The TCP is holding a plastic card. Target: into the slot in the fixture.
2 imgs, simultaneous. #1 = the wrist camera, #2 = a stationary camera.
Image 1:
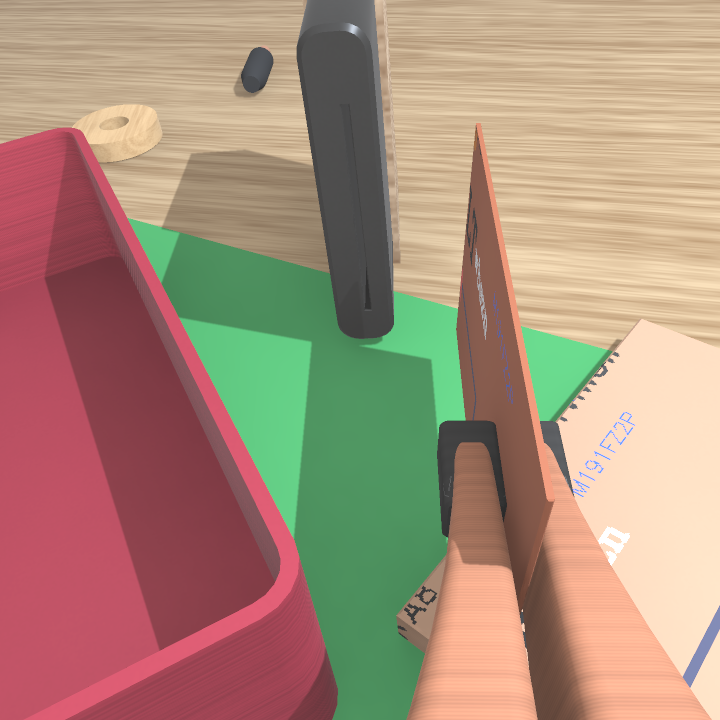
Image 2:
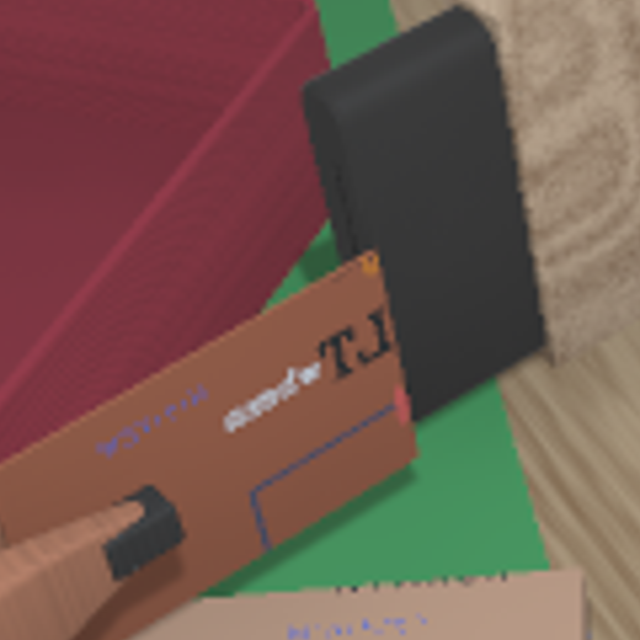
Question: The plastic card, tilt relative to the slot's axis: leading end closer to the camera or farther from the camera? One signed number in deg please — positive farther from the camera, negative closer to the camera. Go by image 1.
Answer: -1

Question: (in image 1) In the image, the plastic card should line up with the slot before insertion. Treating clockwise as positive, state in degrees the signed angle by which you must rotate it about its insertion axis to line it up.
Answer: -4°

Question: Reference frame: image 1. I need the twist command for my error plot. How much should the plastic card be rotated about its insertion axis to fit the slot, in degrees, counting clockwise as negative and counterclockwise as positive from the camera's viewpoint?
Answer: 4°

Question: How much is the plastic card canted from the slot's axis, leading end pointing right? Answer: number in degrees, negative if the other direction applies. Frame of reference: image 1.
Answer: 0

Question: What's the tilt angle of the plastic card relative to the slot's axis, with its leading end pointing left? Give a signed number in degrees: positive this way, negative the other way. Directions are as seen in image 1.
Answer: 0

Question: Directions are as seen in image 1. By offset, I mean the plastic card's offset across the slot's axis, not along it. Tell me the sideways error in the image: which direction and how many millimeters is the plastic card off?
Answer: Right, 24.3 mm
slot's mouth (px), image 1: [357, 219]
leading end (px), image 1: [466, 238]
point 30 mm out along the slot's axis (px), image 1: [353, 301]
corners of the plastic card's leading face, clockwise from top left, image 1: [475, 129], [479, 129], [460, 324], [456, 324]
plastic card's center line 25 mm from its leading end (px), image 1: [477, 313]
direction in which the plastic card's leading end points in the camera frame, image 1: [0.02, -0.71, 0.70]
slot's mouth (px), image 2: [361, 278]
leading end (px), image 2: [398, 356]
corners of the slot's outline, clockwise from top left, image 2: [332, 165], [337, 168], [387, 383], [383, 380]
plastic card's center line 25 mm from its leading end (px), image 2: [294, 419]
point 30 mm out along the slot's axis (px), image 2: [238, 347]
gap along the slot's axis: 9.2 mm
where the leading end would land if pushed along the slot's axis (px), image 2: [435, 335]
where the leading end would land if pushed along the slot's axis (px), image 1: [463, 215]

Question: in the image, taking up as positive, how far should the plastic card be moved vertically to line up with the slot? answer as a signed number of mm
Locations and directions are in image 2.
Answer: +16.4 mm

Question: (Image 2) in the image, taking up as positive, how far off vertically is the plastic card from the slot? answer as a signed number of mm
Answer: -16.4 mm
